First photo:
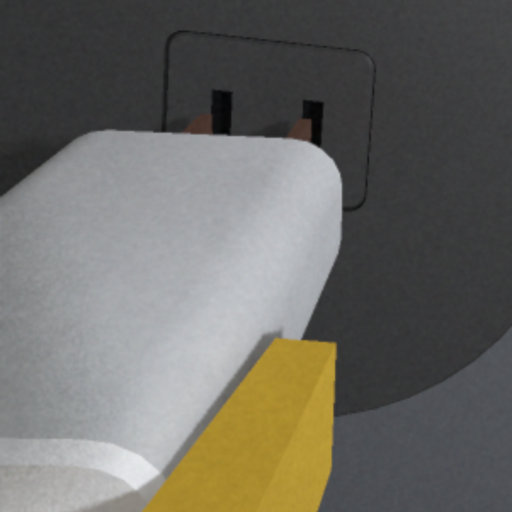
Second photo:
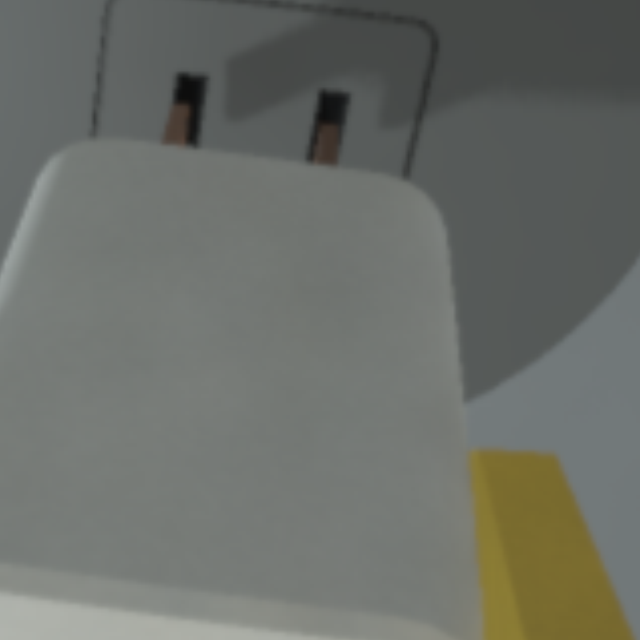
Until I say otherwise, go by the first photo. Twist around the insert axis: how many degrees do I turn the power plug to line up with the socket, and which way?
2°, clockwise
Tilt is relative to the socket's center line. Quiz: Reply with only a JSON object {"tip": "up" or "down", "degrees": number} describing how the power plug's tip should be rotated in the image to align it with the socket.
{"tip": "down", "degrees": 4}
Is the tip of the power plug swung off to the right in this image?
No.
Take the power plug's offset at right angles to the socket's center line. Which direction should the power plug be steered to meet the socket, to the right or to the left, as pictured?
It should be steered to the left.
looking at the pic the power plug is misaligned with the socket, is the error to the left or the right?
to the right
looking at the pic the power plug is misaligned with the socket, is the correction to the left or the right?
to the left
